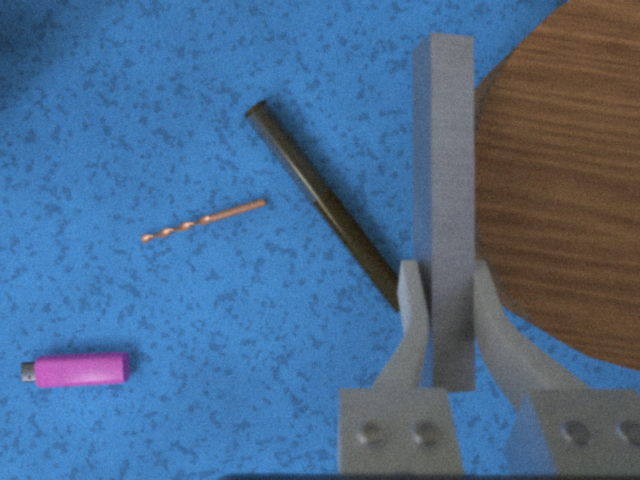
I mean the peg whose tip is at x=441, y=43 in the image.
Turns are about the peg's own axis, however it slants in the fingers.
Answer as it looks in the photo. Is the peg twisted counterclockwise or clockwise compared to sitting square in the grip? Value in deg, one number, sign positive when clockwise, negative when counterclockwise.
14
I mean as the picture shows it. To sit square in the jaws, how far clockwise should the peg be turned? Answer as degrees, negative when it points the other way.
-14
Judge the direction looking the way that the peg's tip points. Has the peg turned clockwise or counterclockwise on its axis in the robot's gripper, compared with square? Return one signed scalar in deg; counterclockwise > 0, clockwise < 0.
-14
